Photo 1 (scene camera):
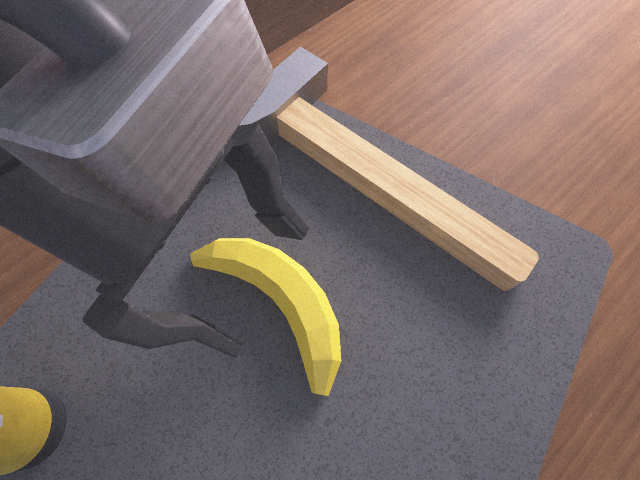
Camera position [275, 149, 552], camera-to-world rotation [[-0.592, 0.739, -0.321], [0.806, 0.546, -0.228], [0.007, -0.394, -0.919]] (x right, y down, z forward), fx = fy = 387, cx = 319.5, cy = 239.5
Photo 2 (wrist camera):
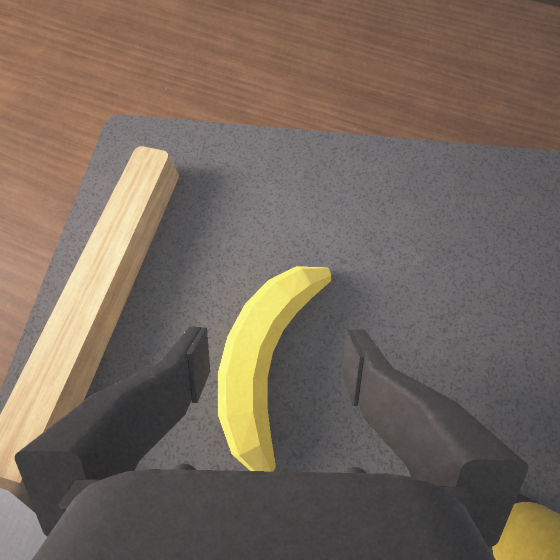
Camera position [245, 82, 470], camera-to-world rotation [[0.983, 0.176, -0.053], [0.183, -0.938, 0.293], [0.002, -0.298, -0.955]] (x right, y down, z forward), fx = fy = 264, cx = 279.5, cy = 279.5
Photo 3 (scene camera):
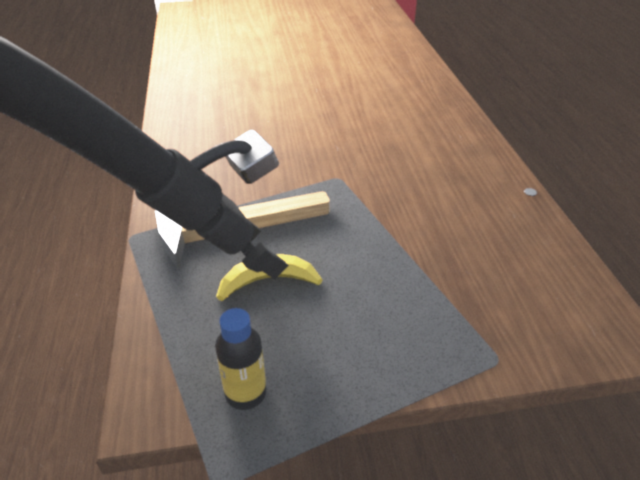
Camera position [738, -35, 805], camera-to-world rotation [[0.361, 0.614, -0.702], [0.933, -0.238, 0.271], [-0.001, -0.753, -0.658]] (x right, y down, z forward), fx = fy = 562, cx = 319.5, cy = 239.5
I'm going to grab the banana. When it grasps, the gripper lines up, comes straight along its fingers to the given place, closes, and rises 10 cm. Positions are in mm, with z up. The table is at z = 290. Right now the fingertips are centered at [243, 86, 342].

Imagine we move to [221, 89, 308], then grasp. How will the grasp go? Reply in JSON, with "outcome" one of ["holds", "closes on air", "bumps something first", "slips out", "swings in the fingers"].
{"outcome": "holds"}

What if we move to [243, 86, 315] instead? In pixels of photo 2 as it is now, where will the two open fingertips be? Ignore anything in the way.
[221, 351] and [332, 353]

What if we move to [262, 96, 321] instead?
[257, 341] and [371, 343]
